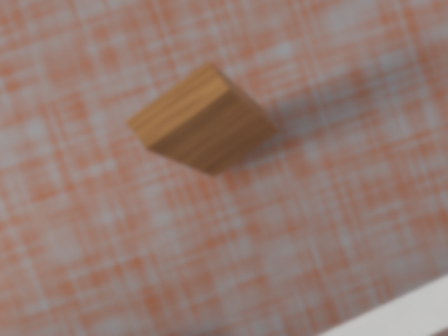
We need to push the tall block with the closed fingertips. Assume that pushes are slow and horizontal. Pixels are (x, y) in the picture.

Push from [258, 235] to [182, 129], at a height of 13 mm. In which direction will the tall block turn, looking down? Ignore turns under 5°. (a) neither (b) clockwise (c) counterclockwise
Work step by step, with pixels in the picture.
In the picture, it goes mostly up.
The center of mass is at [212, 126]. Projected to the push's height, it's at [229, 137].
The push's line passes left of the center of mass.
Pushing up, left of the center of mass, turns it clockwise.
Answer: b
